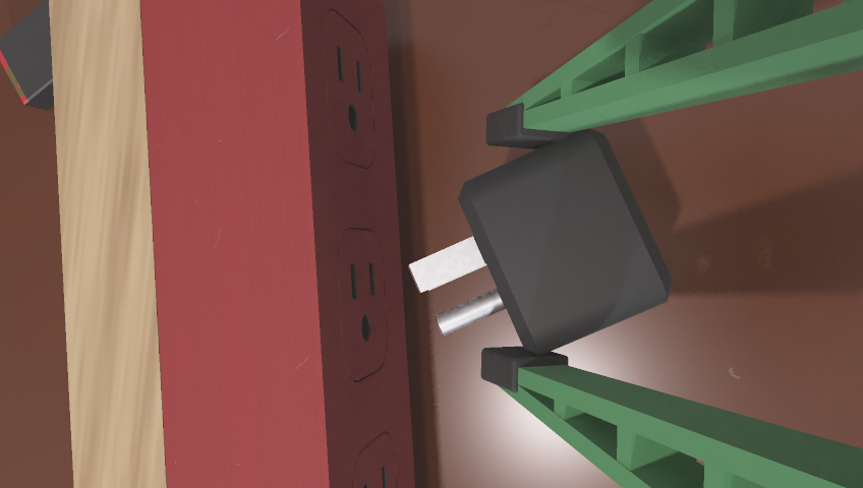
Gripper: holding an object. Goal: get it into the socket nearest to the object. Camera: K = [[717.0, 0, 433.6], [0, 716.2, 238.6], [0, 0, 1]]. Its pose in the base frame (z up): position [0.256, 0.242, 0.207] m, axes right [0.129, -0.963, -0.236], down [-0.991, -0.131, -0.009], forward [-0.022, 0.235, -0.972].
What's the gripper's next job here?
Tilt the object's rear end 21° toward the bottom of the picture and 6° toward the viewer, pivoting on its leading end. Move the object 7.8 mm away from the viewer. Then slide it straight in.

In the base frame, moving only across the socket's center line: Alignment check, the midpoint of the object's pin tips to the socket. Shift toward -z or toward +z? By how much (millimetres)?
-z, 7.8 mm

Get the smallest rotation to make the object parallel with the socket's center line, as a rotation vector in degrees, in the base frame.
[-7, -1, -20]

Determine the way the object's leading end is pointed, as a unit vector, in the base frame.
[-0.52, 0.84, 0.12]

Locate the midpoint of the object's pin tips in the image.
[427, 300]

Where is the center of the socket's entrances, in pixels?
[364, 302]

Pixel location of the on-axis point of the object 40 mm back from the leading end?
[600, 225]

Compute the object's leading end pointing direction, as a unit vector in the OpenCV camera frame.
[-0.91, 0.41, 0.09]

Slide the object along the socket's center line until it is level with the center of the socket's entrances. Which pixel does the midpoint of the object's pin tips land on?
[353, 304]

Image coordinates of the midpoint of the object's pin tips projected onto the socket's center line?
[435, 298]

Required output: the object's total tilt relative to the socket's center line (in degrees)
21°
